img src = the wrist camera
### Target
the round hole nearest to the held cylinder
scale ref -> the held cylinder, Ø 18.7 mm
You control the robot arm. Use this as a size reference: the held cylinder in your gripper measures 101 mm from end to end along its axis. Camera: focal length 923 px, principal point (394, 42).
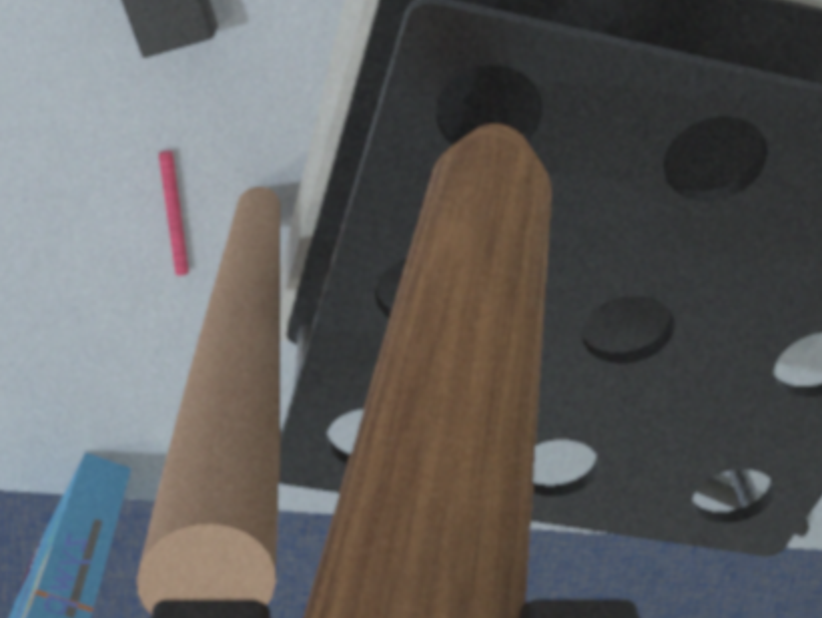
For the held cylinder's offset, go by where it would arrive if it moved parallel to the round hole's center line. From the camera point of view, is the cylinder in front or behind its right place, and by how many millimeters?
Behind, 1.0 mm
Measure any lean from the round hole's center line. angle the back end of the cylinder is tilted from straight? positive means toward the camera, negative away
+7°
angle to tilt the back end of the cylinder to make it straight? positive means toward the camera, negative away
-7°
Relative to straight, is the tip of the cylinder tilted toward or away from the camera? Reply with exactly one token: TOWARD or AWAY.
AWAY
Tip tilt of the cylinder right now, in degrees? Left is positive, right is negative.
-11°
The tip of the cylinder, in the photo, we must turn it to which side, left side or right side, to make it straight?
left
